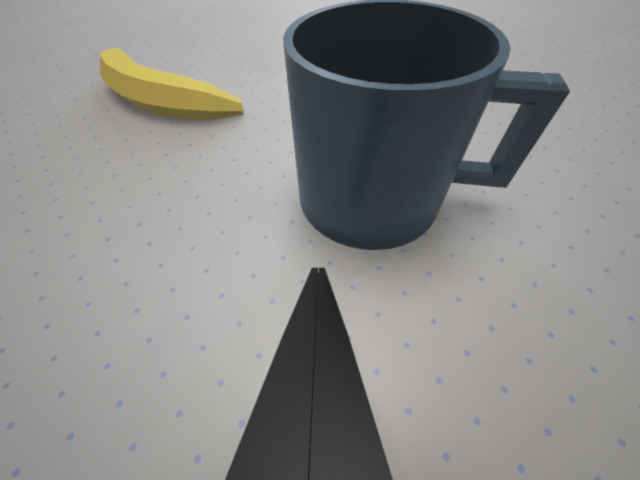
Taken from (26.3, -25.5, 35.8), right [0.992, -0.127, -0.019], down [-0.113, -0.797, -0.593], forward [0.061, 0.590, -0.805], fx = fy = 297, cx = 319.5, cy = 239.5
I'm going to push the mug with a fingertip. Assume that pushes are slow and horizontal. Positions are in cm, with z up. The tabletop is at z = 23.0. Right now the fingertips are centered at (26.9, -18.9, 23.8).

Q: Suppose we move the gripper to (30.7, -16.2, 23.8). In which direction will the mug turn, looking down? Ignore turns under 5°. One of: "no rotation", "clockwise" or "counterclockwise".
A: counterclockwise

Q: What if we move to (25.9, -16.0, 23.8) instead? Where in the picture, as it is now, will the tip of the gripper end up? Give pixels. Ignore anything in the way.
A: (293, 232)

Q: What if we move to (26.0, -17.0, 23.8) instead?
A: (297, 248)
